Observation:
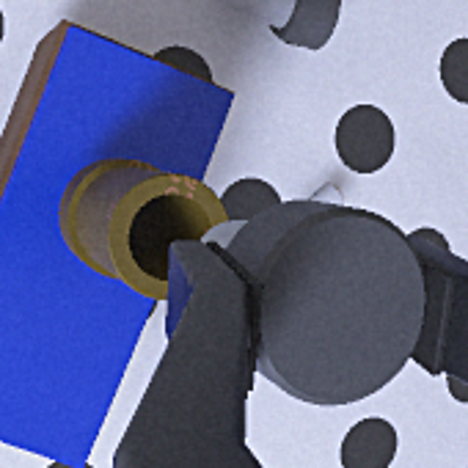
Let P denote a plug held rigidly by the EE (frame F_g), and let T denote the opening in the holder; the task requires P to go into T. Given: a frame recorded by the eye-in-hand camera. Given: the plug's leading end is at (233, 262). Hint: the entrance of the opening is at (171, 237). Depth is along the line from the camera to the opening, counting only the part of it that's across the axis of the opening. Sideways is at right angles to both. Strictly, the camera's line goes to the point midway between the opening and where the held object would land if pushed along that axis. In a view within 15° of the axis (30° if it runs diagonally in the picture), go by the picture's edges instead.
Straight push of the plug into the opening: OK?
Yes. It's lined up and straight, so guide it straight in.
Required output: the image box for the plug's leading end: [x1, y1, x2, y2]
[193, 220, 271, 302]
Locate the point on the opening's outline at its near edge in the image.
(131, 221)
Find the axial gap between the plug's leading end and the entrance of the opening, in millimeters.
40.2 mm
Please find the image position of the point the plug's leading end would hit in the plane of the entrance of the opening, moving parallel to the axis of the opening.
(171, 237)
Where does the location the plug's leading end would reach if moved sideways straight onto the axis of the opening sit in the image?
(232, 262)
